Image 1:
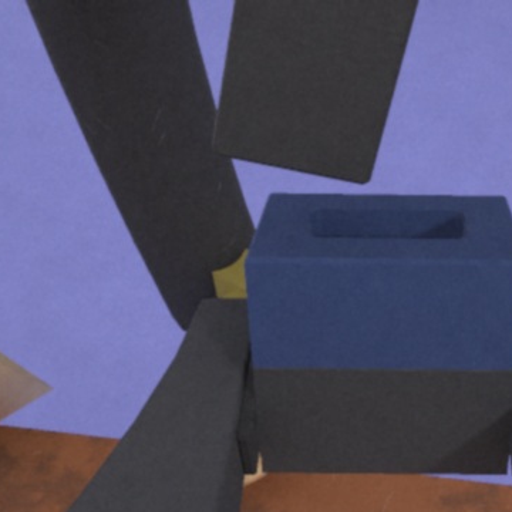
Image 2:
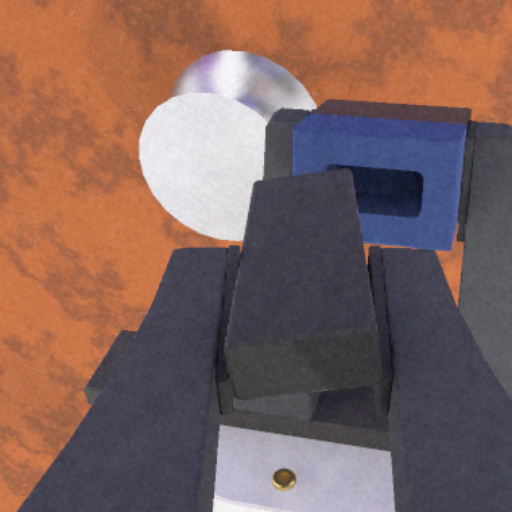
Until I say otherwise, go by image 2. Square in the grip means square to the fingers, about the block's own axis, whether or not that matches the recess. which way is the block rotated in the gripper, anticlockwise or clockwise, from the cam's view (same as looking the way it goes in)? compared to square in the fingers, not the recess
anticlockwise

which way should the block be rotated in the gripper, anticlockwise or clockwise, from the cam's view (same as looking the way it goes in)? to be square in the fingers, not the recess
clockwise

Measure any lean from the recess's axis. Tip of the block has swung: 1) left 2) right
1

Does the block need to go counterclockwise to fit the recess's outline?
No

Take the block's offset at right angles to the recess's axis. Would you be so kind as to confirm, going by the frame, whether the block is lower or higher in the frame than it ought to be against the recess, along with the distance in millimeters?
Higher, 0.6 mm

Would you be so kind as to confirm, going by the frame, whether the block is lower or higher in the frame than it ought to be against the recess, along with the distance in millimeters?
Higher, 0.6 mm

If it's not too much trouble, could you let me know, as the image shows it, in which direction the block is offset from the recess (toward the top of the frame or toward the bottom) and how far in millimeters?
Toward the top of the frame, 0.6 mm

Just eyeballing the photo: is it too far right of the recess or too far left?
It's too far left.

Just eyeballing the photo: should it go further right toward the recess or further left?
It should go further right.

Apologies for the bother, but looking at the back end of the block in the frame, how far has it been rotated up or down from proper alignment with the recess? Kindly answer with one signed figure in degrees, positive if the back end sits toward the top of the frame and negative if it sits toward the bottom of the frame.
-3°

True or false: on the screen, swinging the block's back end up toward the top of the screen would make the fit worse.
False
